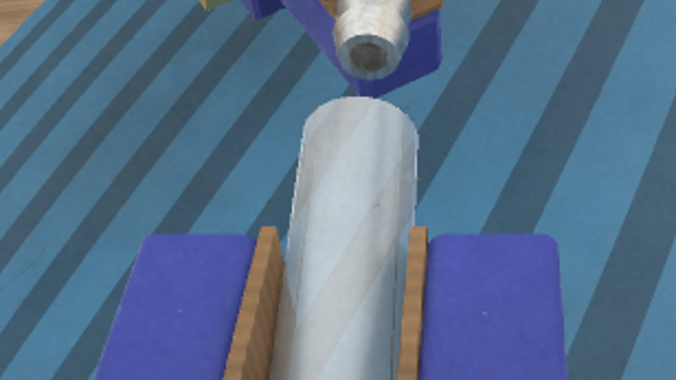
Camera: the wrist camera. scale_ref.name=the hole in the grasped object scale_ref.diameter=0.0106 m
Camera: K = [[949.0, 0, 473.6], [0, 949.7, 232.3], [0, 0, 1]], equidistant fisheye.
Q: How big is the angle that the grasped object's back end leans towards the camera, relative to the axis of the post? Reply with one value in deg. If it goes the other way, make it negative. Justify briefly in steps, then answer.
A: Leading end at (360, 136)
30 mm back along its center line: (342, 348)
If it were straight, that would be at (339, 349)
The difference has a component of 1.4 px nearer to the camera
At about 4.83 px/mm, that's 1.4 / 4.83 = 0.3 mm
Its back end leans asin(0.3 / 30) = 1° that way, so its leading end points further from the camera
Answer: +1

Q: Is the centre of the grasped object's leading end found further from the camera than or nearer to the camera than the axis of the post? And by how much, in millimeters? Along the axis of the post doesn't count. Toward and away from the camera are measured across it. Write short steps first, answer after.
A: Leading end at (360, 136), post at (368, 57)
Gap along the axis ≈ 11.9 mm
Pushed straight on, it lands at (368, 69)
Its miss has a component of 12.3 px further from the camera
Scale that way ≈ 5.63 px/mm
Offset = 12.3 / 5.63 = 2.2 mm
Answer: further, 2.2 mm

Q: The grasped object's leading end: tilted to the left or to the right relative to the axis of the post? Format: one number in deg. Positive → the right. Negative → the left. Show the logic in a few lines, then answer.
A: Leading end at (360, 136)
30 mm back along its center line: (342, 348)
If it were straight, that would be at (339, 349)
The difference has a component of 2.6 px to the right
At about 9.68 px/mm, that's 2.6 / 9.68 = 0.3 mm
Its back end leans asin(0.3 / 30) = 1° that way, so its leading end points to the left
Answer: -1

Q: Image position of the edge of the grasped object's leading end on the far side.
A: (356, 173)

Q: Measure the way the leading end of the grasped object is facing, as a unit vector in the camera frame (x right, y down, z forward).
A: [-0.01, -0.79, 0.61]

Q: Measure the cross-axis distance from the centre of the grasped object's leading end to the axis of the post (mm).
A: 2.2 mm
